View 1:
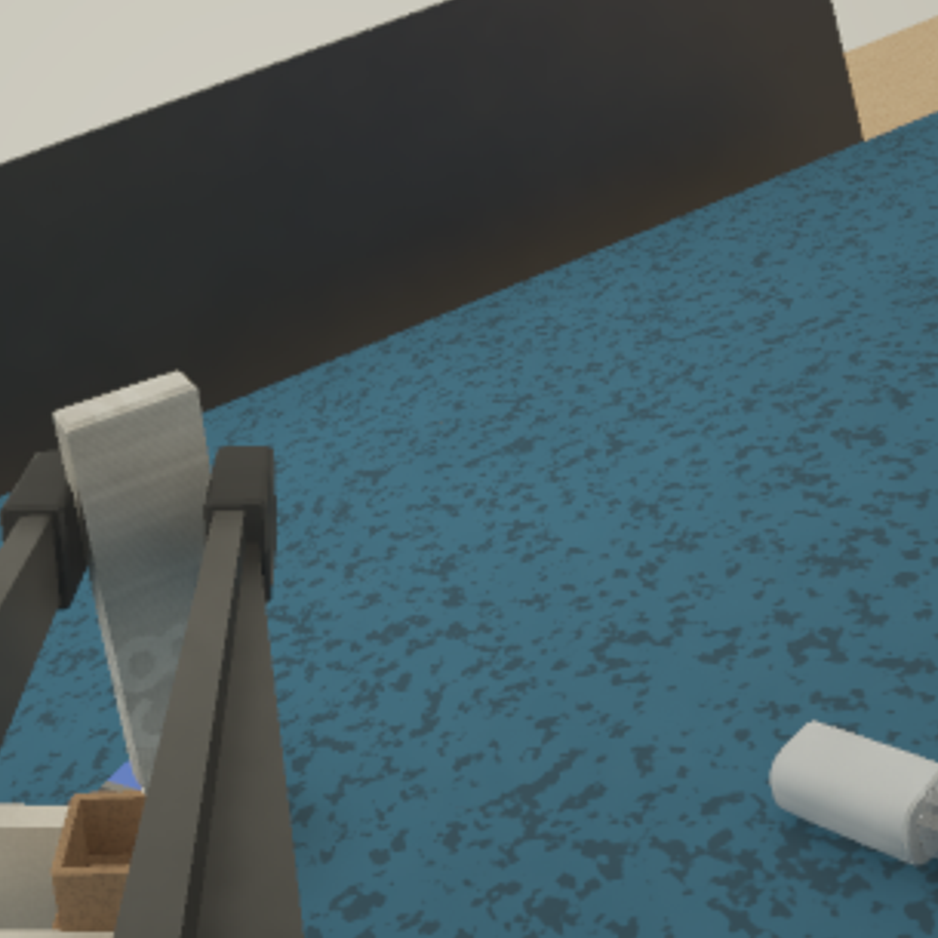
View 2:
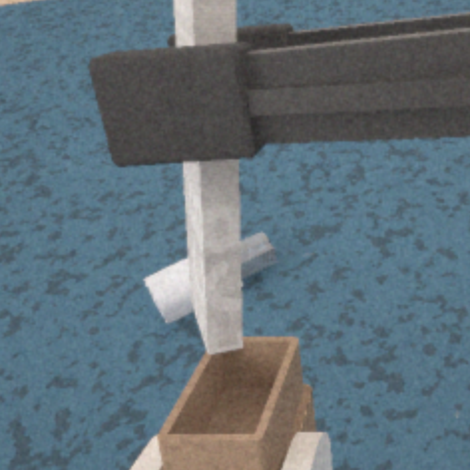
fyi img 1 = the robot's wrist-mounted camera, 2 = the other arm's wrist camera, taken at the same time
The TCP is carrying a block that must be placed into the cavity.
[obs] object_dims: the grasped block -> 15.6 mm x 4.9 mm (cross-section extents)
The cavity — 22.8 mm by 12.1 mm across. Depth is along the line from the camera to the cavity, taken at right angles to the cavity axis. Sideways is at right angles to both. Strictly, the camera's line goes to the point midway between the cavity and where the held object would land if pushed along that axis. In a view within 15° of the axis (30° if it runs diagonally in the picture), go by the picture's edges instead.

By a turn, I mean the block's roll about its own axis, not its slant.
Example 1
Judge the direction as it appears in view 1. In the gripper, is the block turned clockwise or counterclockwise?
counterclockwise

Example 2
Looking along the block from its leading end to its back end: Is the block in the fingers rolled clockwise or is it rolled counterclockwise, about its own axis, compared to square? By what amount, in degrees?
clockwise, 29°

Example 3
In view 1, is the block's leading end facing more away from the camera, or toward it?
away
